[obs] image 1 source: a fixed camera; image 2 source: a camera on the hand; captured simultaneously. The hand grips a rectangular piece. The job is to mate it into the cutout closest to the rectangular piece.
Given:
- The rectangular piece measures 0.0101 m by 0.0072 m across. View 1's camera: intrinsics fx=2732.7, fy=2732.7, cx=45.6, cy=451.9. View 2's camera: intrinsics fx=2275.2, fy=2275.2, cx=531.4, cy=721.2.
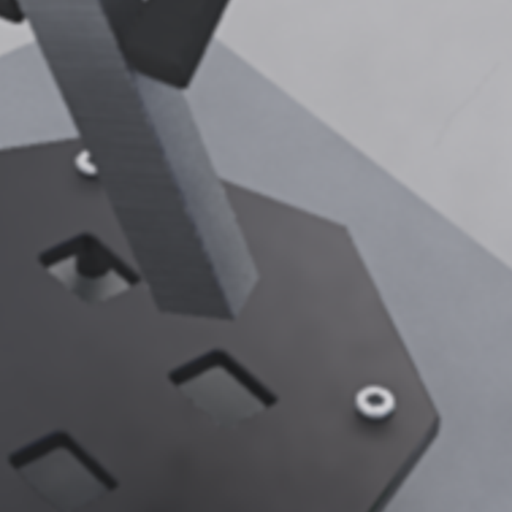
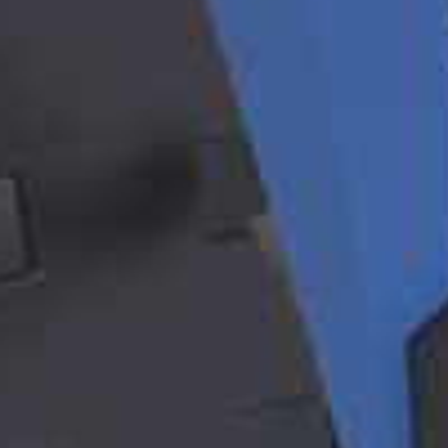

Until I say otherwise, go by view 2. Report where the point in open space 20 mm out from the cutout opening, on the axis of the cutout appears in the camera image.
(382, 214)
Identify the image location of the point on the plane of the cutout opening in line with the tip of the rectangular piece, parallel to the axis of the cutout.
(240, 202)
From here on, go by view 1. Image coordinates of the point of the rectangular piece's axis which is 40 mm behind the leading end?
(93, 27)
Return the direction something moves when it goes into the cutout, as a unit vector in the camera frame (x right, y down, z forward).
[0.00, 0.70, 0.71]
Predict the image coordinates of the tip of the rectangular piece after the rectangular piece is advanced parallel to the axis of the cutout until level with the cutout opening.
(203, 381)
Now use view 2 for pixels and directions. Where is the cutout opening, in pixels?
(261, 183)
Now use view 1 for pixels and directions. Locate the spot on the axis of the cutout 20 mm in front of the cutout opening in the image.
(231, 258)
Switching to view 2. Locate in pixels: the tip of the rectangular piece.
(321, 224)
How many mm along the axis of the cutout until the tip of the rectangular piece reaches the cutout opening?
13.8 mm
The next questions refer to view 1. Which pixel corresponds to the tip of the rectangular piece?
(208, 293)
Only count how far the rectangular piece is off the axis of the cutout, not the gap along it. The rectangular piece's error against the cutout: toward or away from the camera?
Away
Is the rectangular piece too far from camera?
Yes
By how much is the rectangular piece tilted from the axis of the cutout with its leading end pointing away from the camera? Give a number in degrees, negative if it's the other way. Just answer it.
+2.7
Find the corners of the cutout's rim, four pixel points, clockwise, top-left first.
(166, 375), (220, 347), (279, 399), (225, 428)
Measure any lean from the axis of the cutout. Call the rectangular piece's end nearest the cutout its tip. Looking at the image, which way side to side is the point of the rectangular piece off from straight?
Right
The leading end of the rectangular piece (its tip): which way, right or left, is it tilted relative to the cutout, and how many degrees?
Right, 19.9°
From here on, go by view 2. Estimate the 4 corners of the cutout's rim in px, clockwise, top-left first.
(196, 144), (313, 124), (323, 220), (209, 243)
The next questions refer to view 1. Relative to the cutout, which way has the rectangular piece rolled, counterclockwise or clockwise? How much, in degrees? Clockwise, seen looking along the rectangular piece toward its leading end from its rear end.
Counterclockwise, 26.3°
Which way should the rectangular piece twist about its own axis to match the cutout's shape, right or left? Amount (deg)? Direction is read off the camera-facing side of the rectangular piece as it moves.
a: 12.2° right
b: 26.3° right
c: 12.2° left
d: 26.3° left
d
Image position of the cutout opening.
(222, 387)
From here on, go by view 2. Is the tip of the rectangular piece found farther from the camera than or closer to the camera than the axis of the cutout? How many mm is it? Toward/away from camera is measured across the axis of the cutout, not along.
Closer, 1.5 mm
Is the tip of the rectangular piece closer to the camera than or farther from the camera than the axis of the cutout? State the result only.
Closer
